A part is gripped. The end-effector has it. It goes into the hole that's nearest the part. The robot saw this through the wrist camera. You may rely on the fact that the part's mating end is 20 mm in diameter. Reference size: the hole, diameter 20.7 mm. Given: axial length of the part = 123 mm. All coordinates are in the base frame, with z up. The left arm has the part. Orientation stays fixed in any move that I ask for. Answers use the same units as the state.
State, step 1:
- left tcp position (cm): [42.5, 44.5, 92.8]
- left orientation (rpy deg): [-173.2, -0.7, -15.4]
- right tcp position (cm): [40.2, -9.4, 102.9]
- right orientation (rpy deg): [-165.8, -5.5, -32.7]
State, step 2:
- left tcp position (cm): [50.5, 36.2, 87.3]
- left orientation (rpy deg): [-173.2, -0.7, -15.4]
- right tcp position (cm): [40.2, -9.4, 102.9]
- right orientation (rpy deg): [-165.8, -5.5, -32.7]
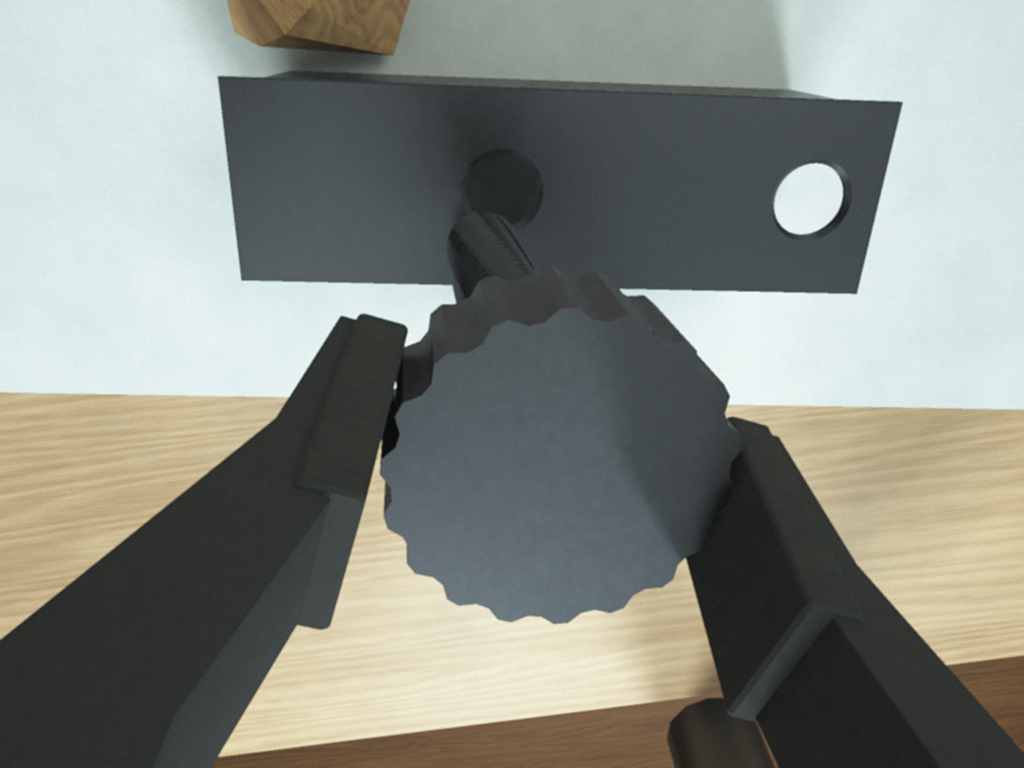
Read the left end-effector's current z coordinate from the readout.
87.3 cm
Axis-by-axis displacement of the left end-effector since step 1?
[8.0, -8.3, -5.5]
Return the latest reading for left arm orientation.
[-173.2, -0.7, -15.4]
